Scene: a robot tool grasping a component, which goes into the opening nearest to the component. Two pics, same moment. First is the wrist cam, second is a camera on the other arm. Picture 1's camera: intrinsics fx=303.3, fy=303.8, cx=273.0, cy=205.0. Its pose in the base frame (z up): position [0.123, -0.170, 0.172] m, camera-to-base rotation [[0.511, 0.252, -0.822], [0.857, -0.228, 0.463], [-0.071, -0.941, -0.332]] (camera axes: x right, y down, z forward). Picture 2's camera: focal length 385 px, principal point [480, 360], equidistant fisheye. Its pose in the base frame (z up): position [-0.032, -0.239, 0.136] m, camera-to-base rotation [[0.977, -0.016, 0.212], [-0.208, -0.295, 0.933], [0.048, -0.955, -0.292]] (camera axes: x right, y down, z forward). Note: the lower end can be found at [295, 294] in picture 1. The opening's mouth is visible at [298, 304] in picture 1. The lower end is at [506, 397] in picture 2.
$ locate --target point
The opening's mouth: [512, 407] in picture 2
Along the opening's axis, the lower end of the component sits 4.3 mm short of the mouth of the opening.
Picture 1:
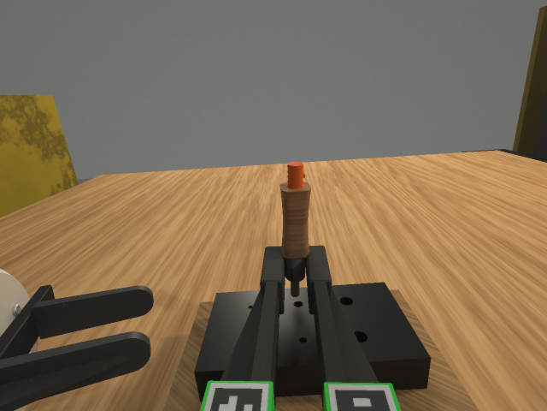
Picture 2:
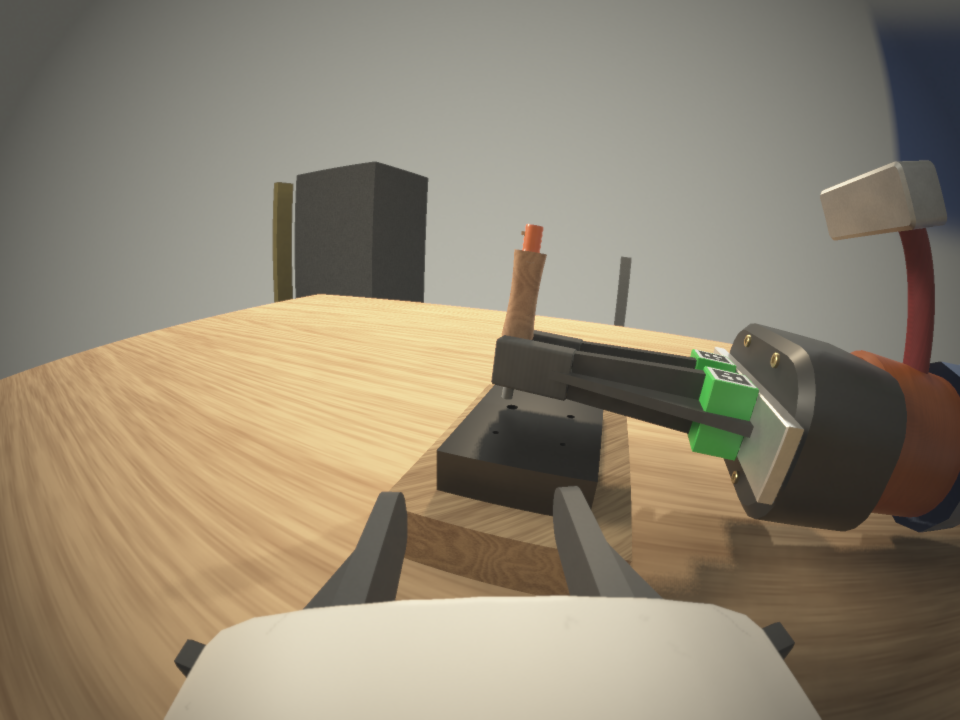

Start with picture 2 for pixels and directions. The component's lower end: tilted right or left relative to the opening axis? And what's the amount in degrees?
Left, 5°
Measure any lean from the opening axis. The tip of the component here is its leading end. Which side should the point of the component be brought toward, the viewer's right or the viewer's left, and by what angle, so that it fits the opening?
The viewer's right, 5°
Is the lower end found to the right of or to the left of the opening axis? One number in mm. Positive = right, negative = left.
-3
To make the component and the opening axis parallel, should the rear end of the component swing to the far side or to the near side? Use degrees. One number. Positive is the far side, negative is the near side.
-1
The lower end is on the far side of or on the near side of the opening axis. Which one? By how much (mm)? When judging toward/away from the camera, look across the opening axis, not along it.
Near side, 1 mm
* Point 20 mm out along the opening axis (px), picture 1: [296, 270]
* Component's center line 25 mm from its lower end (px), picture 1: [295, 253]
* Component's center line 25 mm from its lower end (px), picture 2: [517, 338]
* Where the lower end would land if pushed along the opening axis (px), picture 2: [506, 407]
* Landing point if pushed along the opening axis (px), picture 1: [295, 301]
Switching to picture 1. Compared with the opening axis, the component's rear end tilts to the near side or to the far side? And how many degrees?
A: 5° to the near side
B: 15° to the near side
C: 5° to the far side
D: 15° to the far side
A
